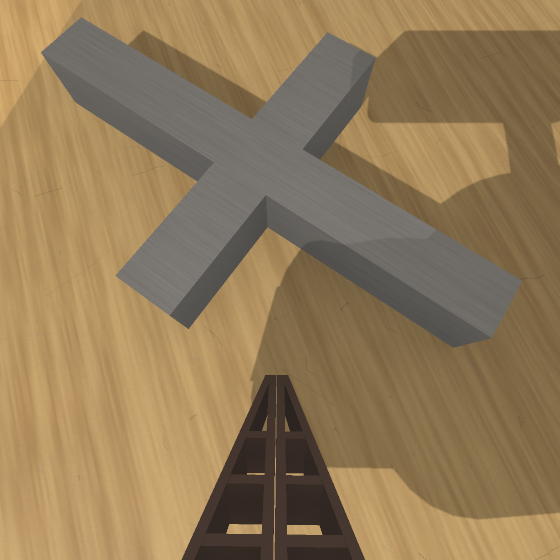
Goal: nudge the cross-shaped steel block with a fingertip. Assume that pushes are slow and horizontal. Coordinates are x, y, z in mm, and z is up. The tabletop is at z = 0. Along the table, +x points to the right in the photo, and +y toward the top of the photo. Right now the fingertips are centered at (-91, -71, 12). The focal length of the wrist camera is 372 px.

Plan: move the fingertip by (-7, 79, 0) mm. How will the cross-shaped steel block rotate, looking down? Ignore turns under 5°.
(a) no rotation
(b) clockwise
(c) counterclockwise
a
